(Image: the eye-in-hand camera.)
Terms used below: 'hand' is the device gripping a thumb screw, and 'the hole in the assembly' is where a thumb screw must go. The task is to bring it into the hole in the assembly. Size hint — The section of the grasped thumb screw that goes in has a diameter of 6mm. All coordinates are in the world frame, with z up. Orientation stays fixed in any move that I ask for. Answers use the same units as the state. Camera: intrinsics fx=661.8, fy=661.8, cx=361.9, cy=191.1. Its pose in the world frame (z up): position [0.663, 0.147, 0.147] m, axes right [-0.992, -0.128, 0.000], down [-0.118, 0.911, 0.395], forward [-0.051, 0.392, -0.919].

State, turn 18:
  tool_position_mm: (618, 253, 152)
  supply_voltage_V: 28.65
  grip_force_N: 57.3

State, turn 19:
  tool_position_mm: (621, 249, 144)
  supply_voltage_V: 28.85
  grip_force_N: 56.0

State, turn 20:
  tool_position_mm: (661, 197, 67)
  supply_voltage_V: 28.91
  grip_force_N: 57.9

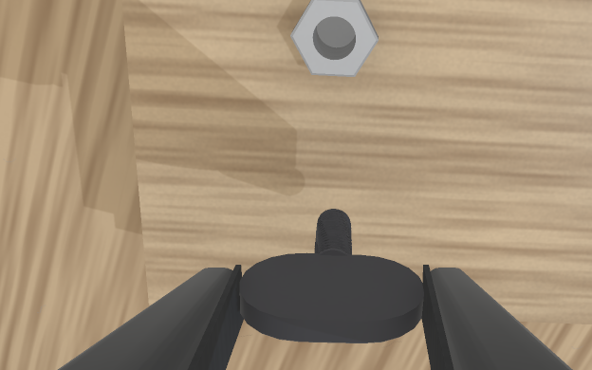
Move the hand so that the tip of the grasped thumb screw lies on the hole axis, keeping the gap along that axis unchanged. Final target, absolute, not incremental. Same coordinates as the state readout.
(665, 167, 67)
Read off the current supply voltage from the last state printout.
28.91 V
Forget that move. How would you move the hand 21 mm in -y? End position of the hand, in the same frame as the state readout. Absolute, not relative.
(661, 176, 67)
